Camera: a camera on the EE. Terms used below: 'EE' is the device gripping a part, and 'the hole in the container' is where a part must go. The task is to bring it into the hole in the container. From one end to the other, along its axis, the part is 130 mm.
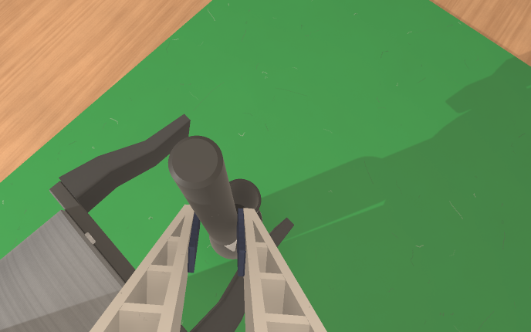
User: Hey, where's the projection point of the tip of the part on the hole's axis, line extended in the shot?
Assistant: (241, 196)

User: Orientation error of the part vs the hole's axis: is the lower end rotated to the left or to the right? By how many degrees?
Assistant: 5.5° right

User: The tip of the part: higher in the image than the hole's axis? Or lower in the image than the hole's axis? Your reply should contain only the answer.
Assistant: lower

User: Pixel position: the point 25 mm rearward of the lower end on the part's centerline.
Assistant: (229, 240)

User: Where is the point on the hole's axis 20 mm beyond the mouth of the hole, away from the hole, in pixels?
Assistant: (243, 188)

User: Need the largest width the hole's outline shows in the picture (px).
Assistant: 36

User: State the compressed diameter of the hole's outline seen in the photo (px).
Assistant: 35

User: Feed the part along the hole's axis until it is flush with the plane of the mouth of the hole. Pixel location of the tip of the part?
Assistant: (232, 250)

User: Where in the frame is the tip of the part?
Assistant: (233, 249)

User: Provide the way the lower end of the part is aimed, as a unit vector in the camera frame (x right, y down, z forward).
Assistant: [0.12, 0.42, 0.90]

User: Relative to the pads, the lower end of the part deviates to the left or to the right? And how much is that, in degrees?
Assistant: 5.5° right

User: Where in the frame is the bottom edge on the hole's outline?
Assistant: (241, 216)

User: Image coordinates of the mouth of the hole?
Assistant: (240, 198)
